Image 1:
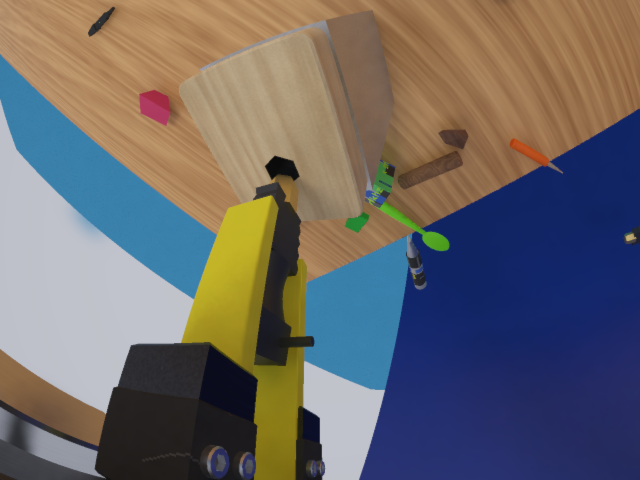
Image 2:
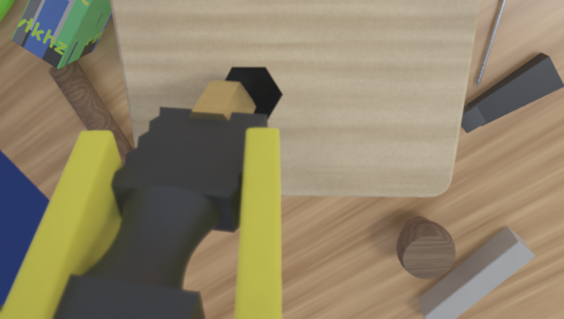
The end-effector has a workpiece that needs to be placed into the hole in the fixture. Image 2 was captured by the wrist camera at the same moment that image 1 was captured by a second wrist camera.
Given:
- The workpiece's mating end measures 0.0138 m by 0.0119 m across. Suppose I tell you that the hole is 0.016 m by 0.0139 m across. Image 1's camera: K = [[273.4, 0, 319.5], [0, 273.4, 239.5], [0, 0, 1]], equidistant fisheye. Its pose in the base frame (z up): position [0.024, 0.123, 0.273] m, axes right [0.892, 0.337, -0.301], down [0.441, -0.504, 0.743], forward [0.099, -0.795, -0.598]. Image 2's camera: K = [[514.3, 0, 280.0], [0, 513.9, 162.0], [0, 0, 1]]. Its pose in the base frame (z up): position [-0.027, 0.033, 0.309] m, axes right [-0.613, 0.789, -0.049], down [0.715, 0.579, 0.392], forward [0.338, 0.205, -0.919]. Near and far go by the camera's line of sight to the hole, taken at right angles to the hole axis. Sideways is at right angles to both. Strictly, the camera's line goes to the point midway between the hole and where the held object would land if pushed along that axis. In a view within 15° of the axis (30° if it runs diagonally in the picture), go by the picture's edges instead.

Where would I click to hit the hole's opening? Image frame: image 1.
[282, 171]

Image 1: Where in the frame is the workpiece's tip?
[283, 183]

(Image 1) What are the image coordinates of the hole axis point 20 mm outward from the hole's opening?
[265, 201]

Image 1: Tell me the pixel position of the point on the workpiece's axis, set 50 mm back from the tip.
[268, 292]

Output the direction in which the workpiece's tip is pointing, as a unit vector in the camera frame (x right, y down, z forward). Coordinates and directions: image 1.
[0.01, -0.82, 0.58]

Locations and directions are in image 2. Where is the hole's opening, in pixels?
[250, 94]

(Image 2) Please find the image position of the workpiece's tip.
[230, 98]

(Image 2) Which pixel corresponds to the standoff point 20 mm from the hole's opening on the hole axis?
[240, 129]

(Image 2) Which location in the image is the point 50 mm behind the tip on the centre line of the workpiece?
[148, 255]

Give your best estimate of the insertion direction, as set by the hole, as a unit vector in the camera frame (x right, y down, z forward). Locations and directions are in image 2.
[0.05, -0.48, 0.88]

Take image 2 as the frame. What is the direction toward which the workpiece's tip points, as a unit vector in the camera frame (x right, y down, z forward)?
[0.19, -0.61, 0.77]

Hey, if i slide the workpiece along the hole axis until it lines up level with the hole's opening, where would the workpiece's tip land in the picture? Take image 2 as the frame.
[232, 93]

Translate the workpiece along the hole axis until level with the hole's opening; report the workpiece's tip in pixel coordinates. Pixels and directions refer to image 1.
[285, 179]

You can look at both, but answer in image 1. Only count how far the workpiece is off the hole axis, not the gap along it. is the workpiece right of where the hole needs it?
yes

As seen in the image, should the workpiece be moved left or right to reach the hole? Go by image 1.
Left

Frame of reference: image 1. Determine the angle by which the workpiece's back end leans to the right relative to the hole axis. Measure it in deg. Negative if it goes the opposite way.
12.7

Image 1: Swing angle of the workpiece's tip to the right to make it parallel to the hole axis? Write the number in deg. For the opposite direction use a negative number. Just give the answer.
12.7

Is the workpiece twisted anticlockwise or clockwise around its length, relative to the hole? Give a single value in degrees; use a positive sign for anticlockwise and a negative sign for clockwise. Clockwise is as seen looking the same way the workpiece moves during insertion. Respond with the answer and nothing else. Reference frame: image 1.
0.0

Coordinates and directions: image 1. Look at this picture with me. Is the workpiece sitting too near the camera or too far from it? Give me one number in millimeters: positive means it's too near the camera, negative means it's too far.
-3 mm

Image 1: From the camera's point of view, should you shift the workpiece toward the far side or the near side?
The near side
